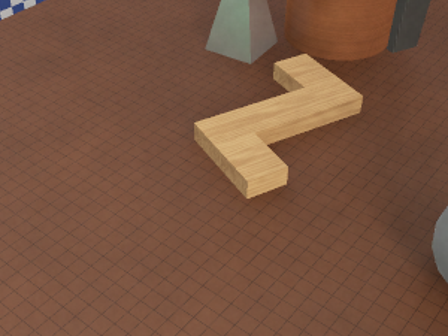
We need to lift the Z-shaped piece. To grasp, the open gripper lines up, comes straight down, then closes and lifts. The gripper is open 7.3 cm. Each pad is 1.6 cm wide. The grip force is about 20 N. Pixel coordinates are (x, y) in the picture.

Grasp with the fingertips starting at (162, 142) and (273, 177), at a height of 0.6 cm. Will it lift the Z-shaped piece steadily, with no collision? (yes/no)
no
